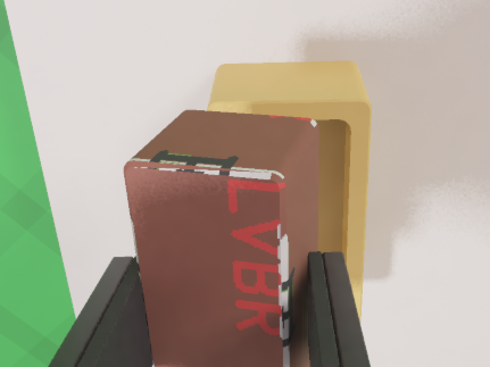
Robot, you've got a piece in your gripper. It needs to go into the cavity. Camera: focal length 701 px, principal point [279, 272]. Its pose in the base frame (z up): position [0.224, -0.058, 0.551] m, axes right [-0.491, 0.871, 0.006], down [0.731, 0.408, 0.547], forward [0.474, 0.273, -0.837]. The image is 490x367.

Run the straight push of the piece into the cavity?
Not yet. Tilt the piece's tail end 15° to the right, pivoting on its leading end. Move the piece 6 mm to the right and 11 mm further from the camera. Then guide it straight in.
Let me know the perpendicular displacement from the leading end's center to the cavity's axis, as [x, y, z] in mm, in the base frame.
[6.6, 11.1, 0.0]
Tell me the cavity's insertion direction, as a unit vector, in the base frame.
[0.00, 0.00, -1.00]
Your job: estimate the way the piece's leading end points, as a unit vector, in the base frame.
[-0.12, 0.23, -0.97]
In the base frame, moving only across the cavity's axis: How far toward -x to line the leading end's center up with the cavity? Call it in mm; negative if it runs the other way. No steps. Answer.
-7
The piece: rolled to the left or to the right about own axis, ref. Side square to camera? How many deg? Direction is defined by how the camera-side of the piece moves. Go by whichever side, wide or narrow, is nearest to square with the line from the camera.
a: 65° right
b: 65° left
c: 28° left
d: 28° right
c
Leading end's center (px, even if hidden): [254, 243]
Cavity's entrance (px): [290, 229]
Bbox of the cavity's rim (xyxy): [227, 119, 351, 320]
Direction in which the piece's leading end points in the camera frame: [0.25, -0.52, 0.82]
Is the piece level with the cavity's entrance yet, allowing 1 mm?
No
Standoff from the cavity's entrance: 24 mm
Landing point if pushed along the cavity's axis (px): [257, 177]
